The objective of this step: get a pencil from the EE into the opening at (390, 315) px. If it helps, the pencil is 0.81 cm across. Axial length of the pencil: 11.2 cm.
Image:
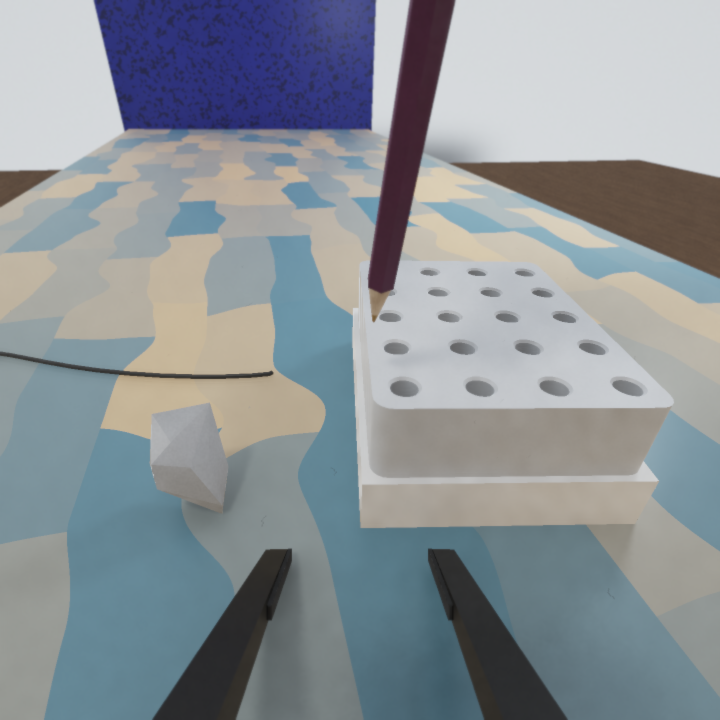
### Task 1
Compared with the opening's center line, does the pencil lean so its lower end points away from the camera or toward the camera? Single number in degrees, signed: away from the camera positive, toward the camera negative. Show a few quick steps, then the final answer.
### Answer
If it were straight, the pencil would be seen about 62° from end-on
It's seen about 44° from end-on
Its rear end leans 62 - 44 = 18° toward the camera, so its lower end points away from the camera
=> 18
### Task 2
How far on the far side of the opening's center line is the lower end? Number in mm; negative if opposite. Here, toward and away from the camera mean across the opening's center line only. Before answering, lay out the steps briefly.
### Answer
Lower end at [373, 321], opening at [390, 315]
Gap along the axis ≈ 21.0 mm
Pushed straight in, it lands at [371, 378]
Its miss has a component of 62.6 px toward the camera
Scale that way ≈ 1.38 px/mm
Offset = 62.6 / 1.38 = 45.4 mm
=> -45.4
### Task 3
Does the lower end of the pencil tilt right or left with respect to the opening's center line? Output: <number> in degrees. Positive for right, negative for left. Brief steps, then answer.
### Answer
Lower end at [373, 321]
50 mm back along its center line: [403, 160]
If it were straight, that would be at [382, 136]
The difference has a component of 22.3 px right
At about 4.41 px/mm, that's 22.3 / 4.41 = 5.1 mm
Its rear end leans asin(5.1 / 50) = 6° that way, so its lower end points left
=> -6
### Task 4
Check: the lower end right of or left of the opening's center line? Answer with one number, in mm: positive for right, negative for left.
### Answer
-5.6
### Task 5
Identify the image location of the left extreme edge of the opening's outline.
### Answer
[379, 315]
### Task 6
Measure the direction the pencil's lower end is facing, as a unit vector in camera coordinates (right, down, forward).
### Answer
[-0.10, 0.62, 0.78]
